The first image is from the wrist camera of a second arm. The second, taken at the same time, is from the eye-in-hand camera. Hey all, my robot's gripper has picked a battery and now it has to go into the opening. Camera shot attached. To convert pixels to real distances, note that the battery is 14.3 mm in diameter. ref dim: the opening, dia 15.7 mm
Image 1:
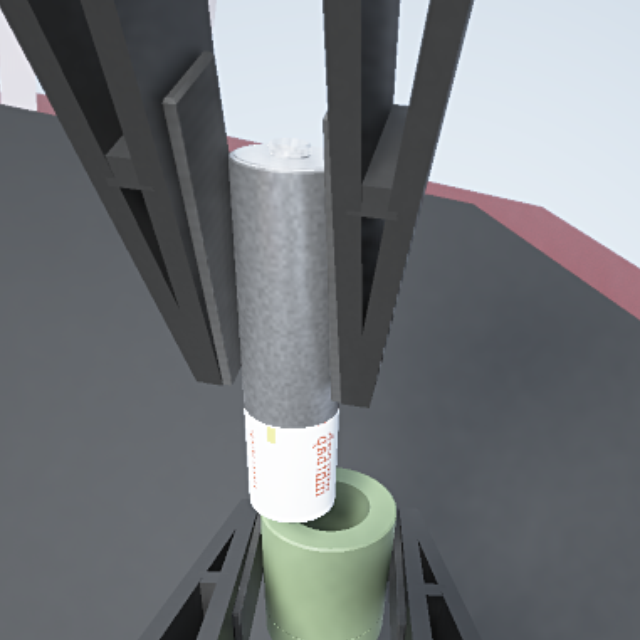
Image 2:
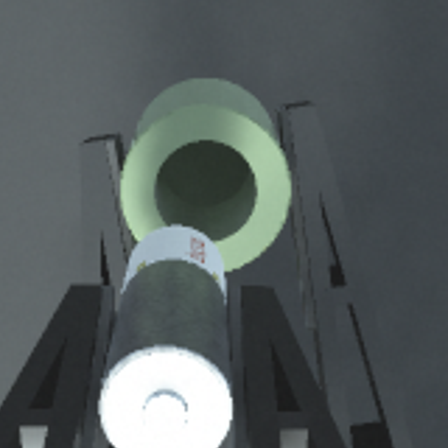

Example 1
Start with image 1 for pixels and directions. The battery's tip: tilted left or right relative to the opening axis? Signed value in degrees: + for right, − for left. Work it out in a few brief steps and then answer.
Tip at [292, 497]
50 mm back along its center line: [290, 155]
If it were straight, that would be at [290, 155]
The difference has a component of 0.0 px right
At about 8.63 px/mm, that's 0.0 / 8.63 = 0.0 mm
Its tail end leans asin(0.0 / 50) = 0° that way
Final answer: 0
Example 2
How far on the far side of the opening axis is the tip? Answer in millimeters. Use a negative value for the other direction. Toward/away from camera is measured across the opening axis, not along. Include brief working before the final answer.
Image 1: tip at [292, 497], opening at [329, 504]
Image 2: tip at [175, 272], opening at [205, 192]
Let g be the gap along the axis, d the offset away from image 1's camera, and s the offset to the right in image 1
s ≈ -6.5 mm
In image 1 it looks 0.9 mm out along the axis: 0.79 g + 0.61 d + 0.02 s = 0.9
In image 2 it looks 11.5 mm out along the axis: 0.22 g - 0.96 d - 0.2 s = 11.5
Solving: g = 8.1 mm, d = -8.8 mm
Final answer: -8.8
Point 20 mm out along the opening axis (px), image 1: [332, 410]
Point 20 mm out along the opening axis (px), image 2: [206, 225]
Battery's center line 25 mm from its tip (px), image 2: [171, 329]
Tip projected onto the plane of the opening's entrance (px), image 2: [177, 257]
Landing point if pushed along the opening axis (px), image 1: [293, 534]
